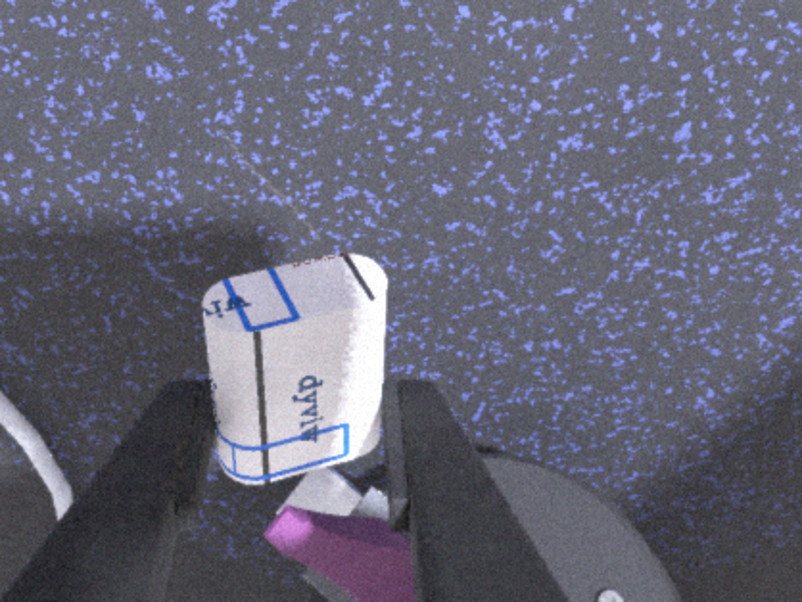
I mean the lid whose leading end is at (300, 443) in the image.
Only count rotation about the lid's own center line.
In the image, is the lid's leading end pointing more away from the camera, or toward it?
away

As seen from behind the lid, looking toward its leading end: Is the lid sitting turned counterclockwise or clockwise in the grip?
counterclockwise
